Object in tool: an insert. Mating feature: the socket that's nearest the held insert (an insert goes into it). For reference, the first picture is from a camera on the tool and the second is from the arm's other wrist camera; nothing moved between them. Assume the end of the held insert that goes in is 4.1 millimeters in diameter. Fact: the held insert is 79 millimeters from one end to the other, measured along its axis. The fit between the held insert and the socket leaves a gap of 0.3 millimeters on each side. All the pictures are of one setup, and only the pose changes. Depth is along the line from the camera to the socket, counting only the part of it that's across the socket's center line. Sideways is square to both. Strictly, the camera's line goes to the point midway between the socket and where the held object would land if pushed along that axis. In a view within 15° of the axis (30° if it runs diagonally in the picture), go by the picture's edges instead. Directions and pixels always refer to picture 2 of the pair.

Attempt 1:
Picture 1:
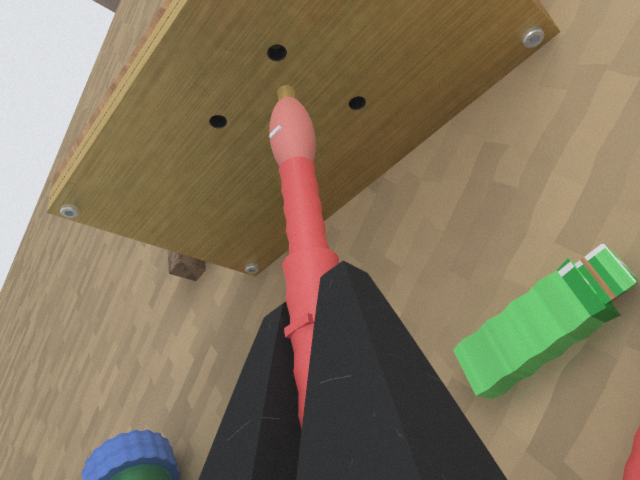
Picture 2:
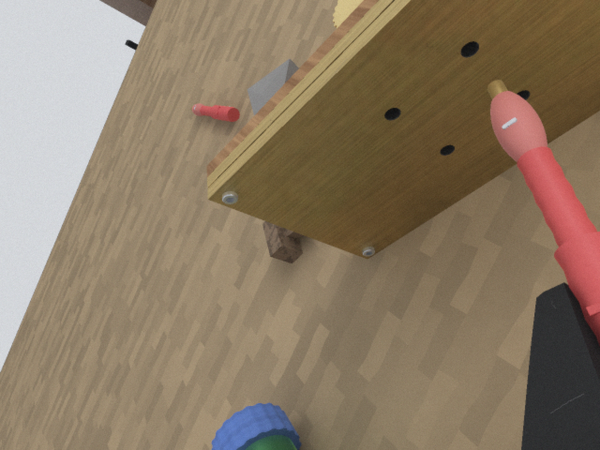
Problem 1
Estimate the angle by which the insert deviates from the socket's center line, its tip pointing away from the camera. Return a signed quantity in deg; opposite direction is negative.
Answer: 0
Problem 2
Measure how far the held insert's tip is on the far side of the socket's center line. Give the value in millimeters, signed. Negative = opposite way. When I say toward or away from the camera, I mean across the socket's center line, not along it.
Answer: -0.3
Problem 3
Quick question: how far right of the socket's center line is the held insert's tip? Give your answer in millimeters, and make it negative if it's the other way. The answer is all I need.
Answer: 1.2
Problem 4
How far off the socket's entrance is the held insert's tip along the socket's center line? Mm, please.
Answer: 16.5 mm

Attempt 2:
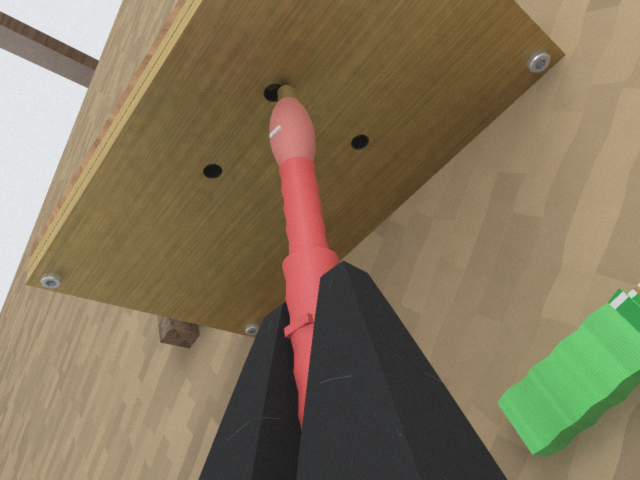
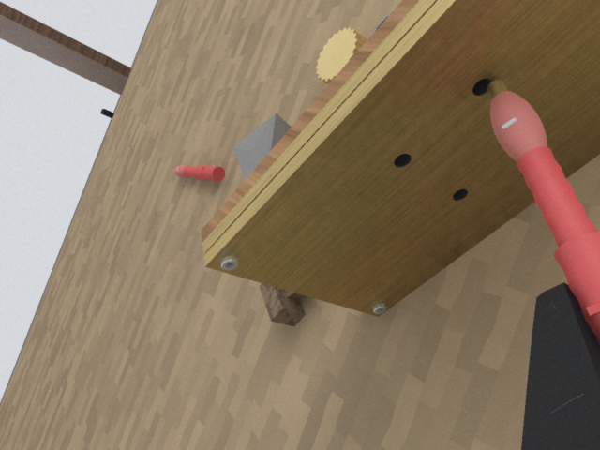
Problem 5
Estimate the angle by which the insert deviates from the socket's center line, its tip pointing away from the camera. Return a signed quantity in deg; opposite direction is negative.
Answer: -1
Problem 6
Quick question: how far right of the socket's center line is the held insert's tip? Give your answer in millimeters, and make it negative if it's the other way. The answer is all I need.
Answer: 2.5
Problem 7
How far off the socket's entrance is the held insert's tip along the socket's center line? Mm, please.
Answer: 1.3 mm

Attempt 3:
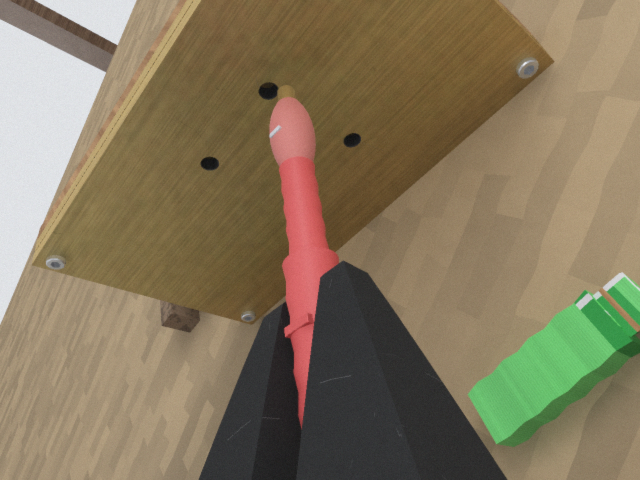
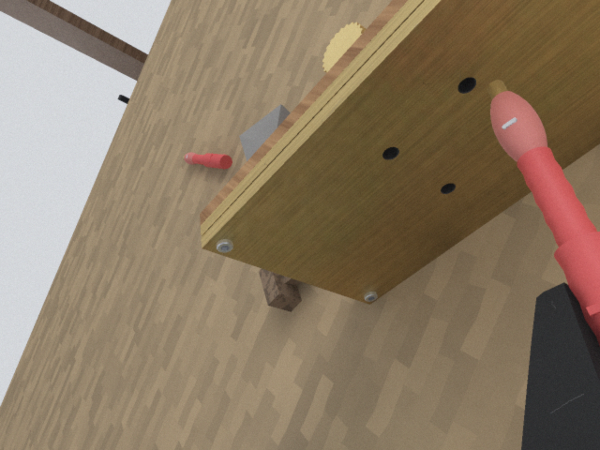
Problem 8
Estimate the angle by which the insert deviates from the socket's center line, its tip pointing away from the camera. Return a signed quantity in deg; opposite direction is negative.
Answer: -3
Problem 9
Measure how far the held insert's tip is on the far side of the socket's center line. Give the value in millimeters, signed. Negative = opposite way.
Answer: -0.7
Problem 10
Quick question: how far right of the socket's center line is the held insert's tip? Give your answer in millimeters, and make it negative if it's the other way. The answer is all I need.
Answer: 5.4
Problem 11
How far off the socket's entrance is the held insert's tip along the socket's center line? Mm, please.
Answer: 6.8 mm
